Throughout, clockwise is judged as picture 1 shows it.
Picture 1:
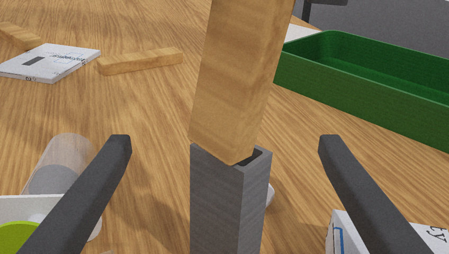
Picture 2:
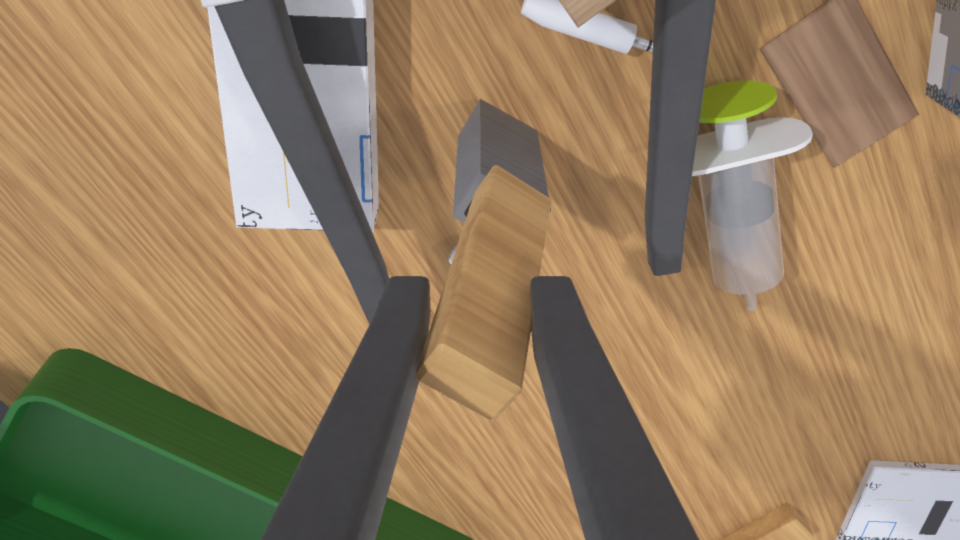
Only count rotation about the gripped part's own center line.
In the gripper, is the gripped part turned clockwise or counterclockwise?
clockwise
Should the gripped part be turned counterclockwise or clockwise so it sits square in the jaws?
counterclockwise
